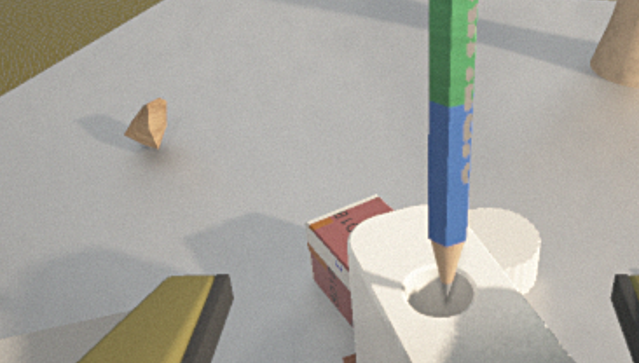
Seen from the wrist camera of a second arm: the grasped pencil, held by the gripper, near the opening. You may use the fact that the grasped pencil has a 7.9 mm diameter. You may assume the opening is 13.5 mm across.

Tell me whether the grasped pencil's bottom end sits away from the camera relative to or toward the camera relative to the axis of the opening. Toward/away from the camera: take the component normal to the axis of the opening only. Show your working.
Bottom at (446, 294), opening at (439, 289)
Gap along the axis ≈ 1.2 mm
Pushed straight in, it lands at (446, 298)
Its miss has a component of 9.0 px toward the camera
Scale that way ≈ 3.71 px/mm
Offset = 9.0 / 3.71 = 2.4 mm
Final answer: Toward
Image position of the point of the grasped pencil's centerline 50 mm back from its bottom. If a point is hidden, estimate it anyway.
(452, 52)
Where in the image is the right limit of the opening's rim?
(473, 290)
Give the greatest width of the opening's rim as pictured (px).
69 px
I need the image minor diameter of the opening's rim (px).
49 px
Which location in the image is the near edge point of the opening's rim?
(438, 315)
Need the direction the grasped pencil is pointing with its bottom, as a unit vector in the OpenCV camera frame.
[0.00, 0.84, 0.54]
